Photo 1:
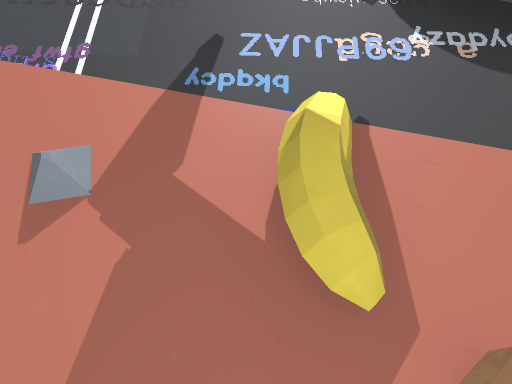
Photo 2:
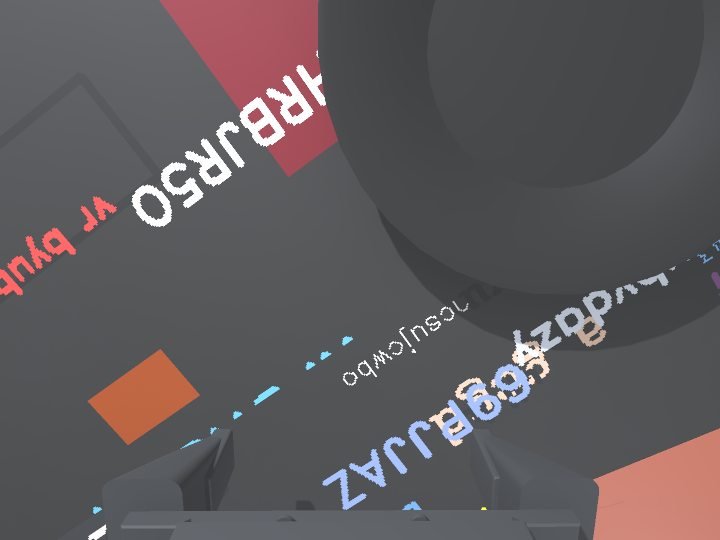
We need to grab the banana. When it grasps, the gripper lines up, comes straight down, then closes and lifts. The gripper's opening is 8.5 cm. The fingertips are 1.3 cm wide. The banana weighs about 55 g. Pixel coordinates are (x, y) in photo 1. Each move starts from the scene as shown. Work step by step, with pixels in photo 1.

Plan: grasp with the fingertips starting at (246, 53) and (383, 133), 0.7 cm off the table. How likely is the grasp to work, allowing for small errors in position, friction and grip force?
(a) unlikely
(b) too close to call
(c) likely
Way in: clear.
The fingers overlap it by 1.3 cm from their tips.
They meet a corner or a slope.
That's too steep for friction to hold.
Answer: a

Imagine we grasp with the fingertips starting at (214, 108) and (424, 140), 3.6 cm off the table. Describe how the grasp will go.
Way in: clear.
Between the pads: nothing. They close 0.7 cm short of it.
Answer: The fingers miss it, and close on air.

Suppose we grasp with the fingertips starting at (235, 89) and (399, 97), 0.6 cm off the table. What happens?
Way in: clear.
The fingers overlap it by 0.8 cm from their tips.
They meet a corner or a slope.
That's too steep for friction to hold.
Answer: It slips out as the fingers close.

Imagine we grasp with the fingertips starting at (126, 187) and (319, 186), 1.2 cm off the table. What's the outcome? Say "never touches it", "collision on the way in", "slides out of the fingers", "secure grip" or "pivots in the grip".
Way in: a finger hits the banana at (326, 165).
Answer: collision on the way in

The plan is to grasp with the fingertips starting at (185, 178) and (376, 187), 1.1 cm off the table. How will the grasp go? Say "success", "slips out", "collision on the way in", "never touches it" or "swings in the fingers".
Way in: clear.
The fingers overlap it by 1.8 cm from their tips.
Width at the pads: 3.3 cm
Once gripped, the pads press on it head-on.
Weight: about 55 g
Center of mass: (324, 182), 0.4 cm horizontally from the middle of where it's gripped
The pads can hold that.
Answer: success

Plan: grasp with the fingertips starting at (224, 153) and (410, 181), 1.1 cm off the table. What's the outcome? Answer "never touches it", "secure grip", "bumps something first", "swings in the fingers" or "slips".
Way in: clear.
The fingers overlap it by 1.8 cm from their tips.
Width at the pads: 3.4 cm
Once gripped, the pads press on it head-on.
Weight: about 55 g
Center of mass: (324, 182), 1.2 cm horizontally from the middle of where it's gripped
The pads can hold that.
Answer: secure grip

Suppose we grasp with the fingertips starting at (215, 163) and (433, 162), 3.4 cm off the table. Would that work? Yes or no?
Way in: clear.
Between the pads: nothing. They close 0.5 cm short of it.
Answer: No
